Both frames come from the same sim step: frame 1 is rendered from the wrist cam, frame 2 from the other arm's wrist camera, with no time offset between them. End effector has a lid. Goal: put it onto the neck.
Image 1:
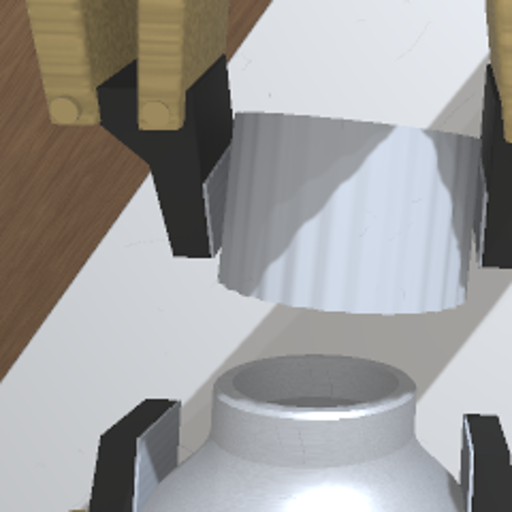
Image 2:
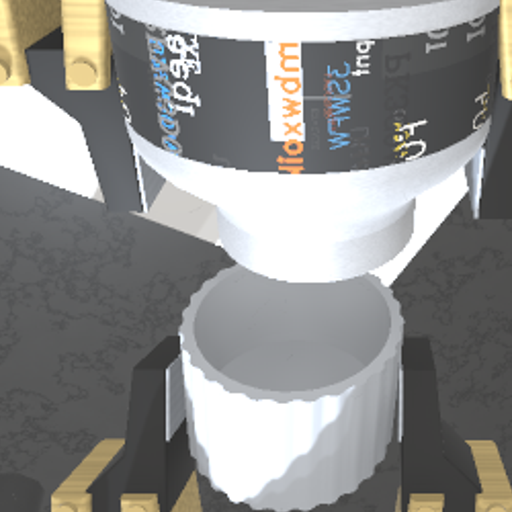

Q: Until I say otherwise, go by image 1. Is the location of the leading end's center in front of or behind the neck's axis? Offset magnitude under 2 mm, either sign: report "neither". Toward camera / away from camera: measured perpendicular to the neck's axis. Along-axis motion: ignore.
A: in front
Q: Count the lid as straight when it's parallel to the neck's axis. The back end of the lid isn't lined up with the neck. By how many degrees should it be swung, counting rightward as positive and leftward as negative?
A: -3°
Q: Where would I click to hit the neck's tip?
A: [317, 379]
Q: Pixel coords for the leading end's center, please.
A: [344, 285]
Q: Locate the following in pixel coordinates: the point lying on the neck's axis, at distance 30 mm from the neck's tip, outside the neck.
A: [324, 236]
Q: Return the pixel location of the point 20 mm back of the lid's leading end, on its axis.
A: [354, 186]
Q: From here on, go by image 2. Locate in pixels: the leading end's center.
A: [294, 316]
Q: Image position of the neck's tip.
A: [318, 223]
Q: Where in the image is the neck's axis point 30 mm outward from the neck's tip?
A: [321, 329]
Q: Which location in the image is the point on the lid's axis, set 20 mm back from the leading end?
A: [293, 382]
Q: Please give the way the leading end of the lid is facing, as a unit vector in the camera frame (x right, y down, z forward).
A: [0.08, -0.89, -0.44]
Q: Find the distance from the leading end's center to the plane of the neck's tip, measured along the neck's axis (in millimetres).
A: 21
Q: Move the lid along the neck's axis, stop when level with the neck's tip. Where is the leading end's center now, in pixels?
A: [290, 238]
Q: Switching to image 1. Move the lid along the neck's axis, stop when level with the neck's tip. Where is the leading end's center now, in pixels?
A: [338, 389]
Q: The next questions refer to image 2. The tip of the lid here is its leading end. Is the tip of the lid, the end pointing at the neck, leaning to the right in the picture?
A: Yes
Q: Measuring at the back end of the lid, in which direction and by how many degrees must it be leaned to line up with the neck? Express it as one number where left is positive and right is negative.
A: -3°
